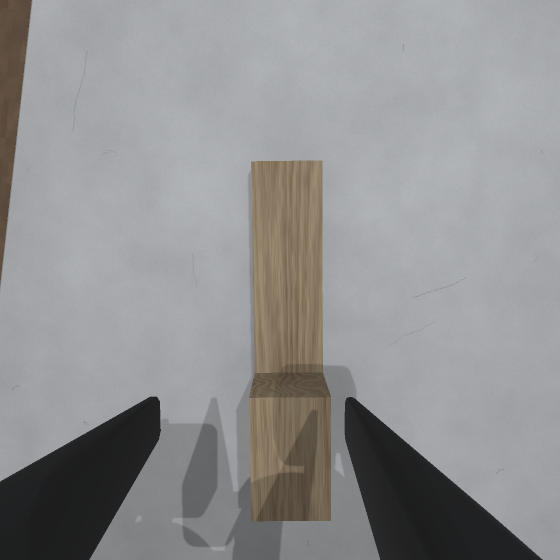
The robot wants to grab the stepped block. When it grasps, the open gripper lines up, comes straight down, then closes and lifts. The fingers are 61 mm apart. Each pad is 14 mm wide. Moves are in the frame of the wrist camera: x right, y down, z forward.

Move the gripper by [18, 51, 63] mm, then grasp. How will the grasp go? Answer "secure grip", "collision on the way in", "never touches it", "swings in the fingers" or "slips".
secure grip

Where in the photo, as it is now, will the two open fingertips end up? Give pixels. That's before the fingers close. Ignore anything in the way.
[237, 468] and [355, 468]

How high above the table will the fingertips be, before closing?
13 mm

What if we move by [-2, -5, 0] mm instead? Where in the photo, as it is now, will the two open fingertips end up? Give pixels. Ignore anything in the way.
[155, 400] and [339, 401]

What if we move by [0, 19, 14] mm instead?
[172, 451] and [337, 452]
